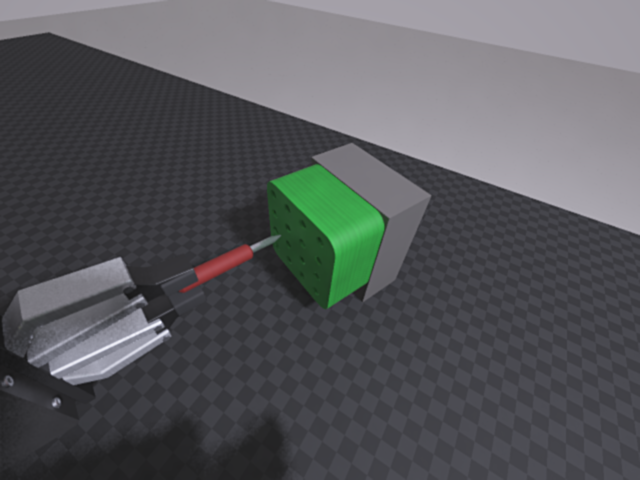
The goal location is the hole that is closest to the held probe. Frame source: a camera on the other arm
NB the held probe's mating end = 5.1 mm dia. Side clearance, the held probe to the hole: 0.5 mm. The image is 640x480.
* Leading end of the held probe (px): (280, 235)
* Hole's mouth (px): (287, 228)
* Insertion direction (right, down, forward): [0.80, -0.41, 0.44]
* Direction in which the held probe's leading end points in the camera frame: [0.70, -0.39, 0.60]
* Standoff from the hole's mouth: 8.1 mm
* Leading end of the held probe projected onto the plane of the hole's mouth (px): (289, 231)
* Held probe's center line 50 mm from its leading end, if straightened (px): (218, 264)
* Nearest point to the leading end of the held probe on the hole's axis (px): (278, 232)
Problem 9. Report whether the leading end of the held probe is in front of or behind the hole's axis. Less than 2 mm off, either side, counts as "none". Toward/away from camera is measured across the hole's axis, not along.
none
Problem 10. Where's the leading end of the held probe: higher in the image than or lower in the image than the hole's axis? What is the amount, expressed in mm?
Lower, 2.8 mm
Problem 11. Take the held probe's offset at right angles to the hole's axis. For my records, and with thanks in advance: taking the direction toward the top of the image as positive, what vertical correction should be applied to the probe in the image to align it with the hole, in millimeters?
+2.8 mm
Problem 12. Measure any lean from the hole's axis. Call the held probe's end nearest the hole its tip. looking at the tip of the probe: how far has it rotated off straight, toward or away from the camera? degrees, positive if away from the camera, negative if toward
+11°
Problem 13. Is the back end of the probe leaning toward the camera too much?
Yes
